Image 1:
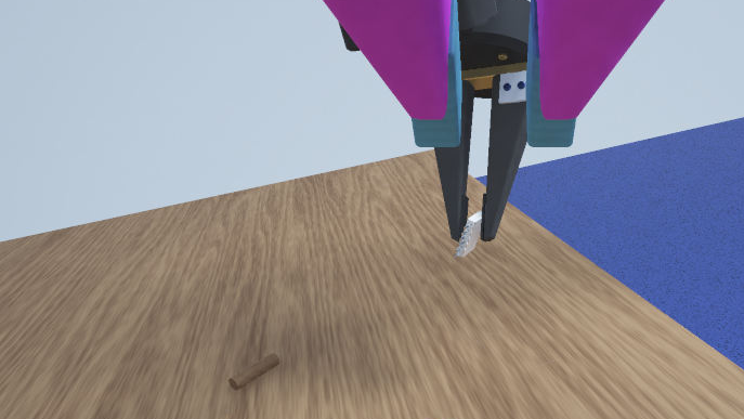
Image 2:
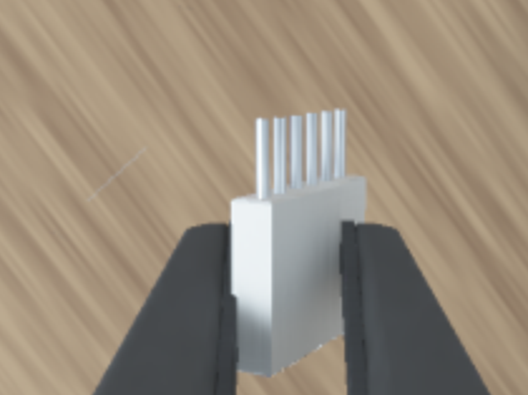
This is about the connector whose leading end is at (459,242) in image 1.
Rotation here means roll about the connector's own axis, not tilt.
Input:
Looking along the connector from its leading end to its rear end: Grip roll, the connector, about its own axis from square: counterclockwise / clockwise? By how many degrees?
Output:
Clockwise, 29°

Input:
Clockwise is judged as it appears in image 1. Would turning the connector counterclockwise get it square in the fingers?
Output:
Yes
